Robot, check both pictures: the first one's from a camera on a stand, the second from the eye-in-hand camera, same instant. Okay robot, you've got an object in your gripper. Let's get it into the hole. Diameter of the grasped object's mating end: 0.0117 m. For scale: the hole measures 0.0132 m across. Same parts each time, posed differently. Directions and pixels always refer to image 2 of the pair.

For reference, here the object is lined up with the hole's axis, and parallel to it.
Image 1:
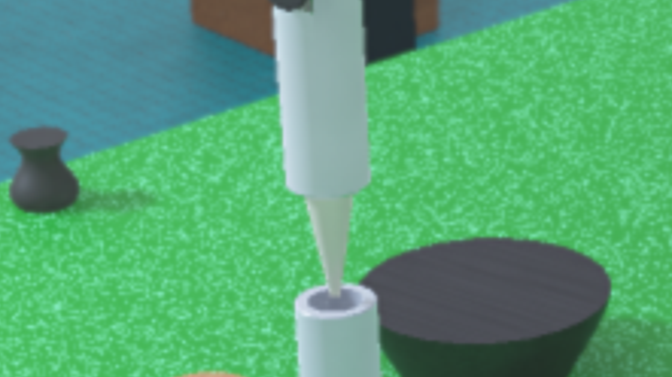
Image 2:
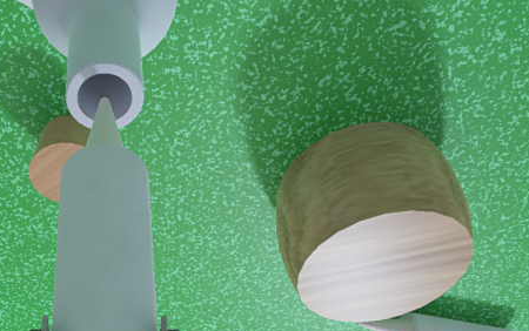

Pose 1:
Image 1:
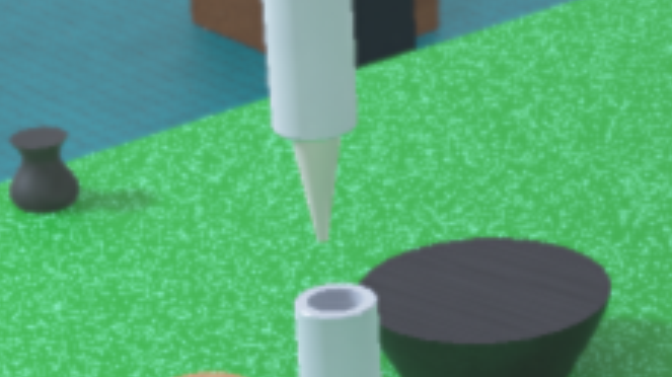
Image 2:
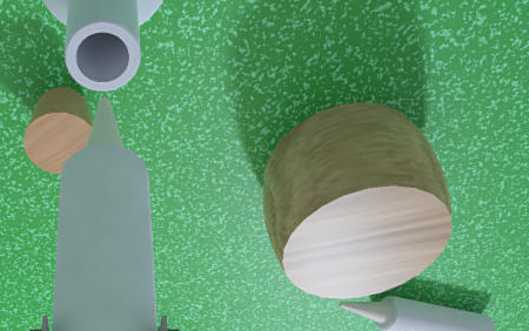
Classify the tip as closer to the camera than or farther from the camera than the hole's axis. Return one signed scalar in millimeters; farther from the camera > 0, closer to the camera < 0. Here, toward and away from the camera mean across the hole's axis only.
2
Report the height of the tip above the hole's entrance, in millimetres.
14 mm

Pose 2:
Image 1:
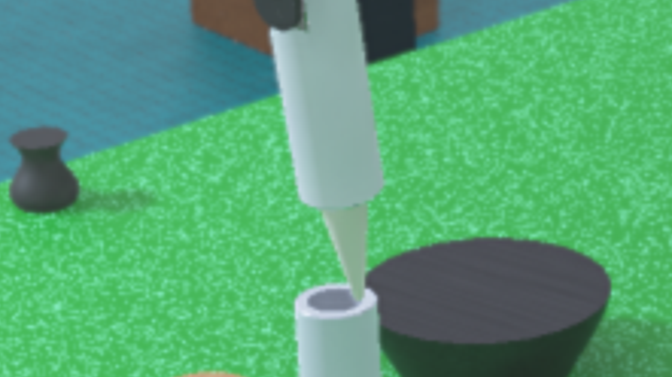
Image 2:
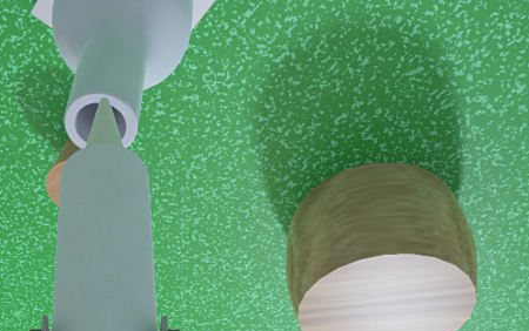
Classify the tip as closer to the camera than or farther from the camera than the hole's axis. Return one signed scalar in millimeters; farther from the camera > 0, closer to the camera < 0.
-9
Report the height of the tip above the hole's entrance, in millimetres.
4 mm
